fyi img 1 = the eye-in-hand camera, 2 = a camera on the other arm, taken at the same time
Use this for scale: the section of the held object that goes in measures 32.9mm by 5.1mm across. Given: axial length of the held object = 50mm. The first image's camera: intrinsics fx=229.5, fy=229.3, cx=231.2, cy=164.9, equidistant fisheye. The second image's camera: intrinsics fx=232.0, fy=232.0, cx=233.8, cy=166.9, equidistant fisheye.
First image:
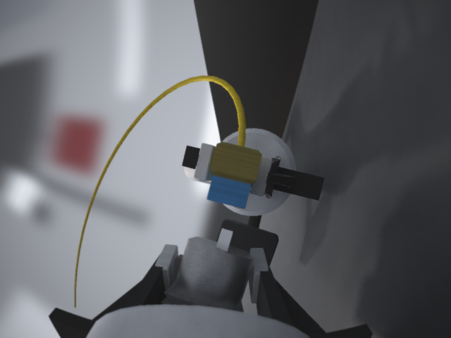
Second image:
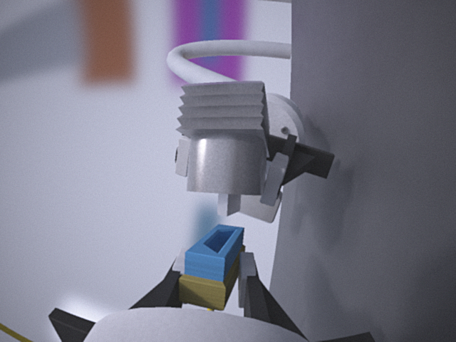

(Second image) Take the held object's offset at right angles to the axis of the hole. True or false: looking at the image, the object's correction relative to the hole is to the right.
False

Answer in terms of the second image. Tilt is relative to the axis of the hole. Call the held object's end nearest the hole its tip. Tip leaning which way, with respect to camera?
Toward the camera.
